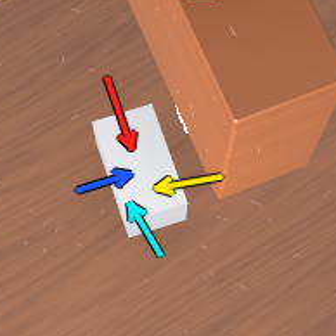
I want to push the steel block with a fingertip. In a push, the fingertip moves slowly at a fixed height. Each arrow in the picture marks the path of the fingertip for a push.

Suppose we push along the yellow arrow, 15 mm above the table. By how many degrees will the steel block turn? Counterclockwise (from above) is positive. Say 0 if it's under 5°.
-17
